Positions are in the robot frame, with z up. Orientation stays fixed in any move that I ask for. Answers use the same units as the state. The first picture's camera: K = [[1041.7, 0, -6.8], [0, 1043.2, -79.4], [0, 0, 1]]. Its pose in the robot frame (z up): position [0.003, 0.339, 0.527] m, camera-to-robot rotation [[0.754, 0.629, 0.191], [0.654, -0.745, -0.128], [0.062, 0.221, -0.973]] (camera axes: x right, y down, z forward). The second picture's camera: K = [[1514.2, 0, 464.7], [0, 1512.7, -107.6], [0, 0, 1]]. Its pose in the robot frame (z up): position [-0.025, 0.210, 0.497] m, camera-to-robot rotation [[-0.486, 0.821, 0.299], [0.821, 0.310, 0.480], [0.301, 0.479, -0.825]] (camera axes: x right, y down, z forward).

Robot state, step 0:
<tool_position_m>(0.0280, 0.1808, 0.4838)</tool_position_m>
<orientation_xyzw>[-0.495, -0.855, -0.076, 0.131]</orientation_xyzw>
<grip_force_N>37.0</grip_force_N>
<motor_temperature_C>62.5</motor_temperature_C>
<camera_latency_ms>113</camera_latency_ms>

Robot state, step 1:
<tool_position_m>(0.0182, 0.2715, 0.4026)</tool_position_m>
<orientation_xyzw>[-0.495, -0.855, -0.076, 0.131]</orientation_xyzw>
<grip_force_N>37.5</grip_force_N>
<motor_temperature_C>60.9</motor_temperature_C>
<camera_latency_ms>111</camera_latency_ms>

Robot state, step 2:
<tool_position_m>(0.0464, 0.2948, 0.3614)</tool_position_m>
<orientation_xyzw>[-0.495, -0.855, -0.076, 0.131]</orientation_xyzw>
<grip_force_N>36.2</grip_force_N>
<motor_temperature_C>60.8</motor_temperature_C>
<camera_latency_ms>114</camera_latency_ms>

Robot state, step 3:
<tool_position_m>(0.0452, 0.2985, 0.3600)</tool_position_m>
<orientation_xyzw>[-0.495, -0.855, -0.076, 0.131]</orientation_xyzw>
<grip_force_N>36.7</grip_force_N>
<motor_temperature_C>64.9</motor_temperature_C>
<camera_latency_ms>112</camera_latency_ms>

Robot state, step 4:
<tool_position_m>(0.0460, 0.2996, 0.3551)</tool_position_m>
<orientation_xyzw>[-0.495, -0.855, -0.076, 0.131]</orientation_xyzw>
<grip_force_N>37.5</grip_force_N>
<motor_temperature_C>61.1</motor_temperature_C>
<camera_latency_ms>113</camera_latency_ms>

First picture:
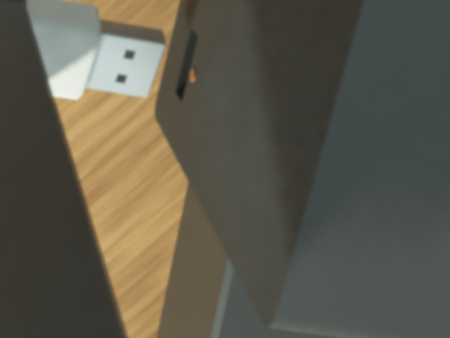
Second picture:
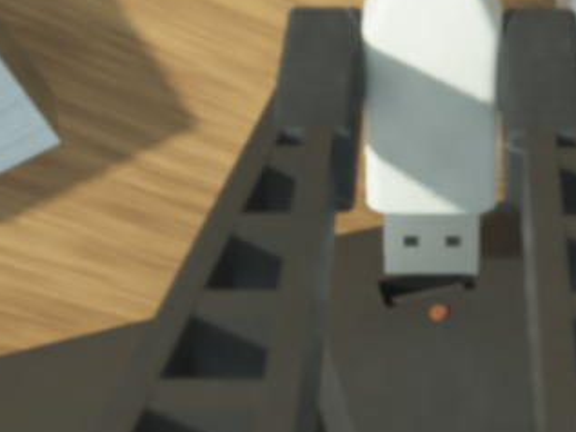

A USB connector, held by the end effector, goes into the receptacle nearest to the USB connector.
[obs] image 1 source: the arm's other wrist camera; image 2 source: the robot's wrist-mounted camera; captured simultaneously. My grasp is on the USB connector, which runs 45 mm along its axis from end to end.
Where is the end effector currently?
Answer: (0.0460, 0.2996, 0.3551)

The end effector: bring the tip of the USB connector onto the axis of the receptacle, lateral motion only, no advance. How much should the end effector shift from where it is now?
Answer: (0.0000, 0.0000, -0.0025)

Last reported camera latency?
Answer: 113 ms
